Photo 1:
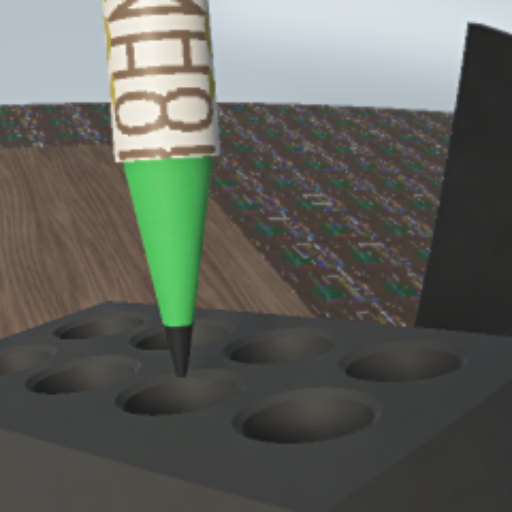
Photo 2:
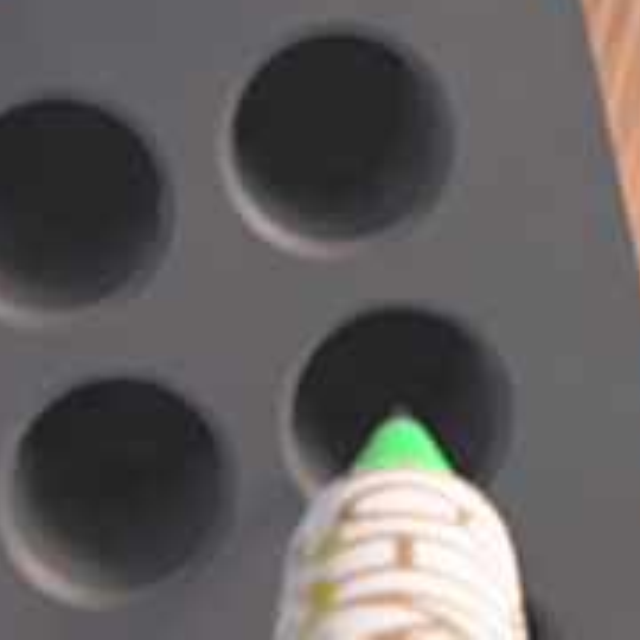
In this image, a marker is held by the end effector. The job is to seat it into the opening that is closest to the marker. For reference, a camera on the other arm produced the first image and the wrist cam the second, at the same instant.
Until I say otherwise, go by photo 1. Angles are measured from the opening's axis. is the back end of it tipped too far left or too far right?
right

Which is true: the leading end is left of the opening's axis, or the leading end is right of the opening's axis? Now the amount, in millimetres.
Right, 1 mm

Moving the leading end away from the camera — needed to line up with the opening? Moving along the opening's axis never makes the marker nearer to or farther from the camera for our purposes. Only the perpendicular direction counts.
Yes

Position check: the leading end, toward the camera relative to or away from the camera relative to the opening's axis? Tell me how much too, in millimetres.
Toward, 1 mm

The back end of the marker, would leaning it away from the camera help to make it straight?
No

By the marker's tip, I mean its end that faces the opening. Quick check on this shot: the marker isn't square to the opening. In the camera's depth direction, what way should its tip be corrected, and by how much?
Away from the camera, 3°

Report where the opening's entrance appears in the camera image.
[180, 390]

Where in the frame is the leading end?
[181, 376]

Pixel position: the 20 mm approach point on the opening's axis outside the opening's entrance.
[163, 284]

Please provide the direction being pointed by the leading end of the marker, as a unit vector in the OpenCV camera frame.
[0.08, 0.96, 0.27]

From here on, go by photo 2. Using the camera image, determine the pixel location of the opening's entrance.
[397, 416]

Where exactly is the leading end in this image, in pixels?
[399, 416]

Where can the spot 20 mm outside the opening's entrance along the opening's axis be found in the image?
[422, 487]

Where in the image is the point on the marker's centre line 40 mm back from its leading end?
[399, 581]

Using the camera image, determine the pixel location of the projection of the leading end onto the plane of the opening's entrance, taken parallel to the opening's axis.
[396, 407]

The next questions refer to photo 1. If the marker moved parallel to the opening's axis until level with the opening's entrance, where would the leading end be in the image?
[184, 391]

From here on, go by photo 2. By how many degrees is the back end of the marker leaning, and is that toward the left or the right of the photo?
6°, toward the left.

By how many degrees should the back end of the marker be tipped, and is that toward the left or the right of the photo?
6°, toward the right.

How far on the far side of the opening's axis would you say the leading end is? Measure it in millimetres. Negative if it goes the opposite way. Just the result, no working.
-1

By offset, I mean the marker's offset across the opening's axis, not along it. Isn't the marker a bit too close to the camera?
Yes
